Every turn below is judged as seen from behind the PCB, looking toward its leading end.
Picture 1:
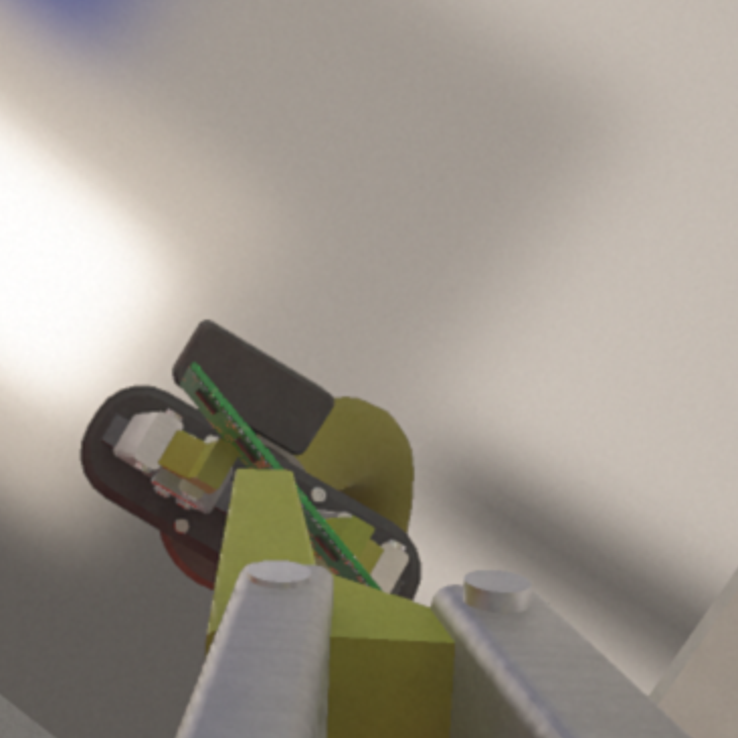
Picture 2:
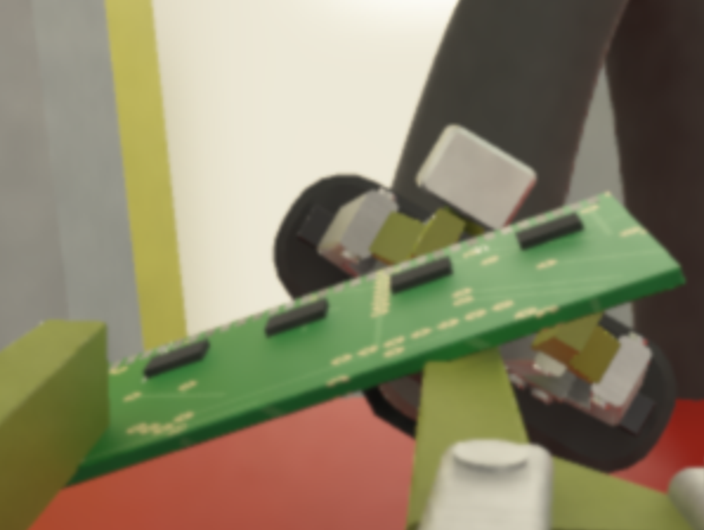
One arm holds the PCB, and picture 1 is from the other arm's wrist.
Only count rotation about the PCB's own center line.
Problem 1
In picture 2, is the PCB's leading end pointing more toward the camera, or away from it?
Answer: away

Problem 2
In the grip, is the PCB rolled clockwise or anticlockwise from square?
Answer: anticlockwise

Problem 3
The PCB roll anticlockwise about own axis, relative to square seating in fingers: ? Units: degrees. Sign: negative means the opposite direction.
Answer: 20
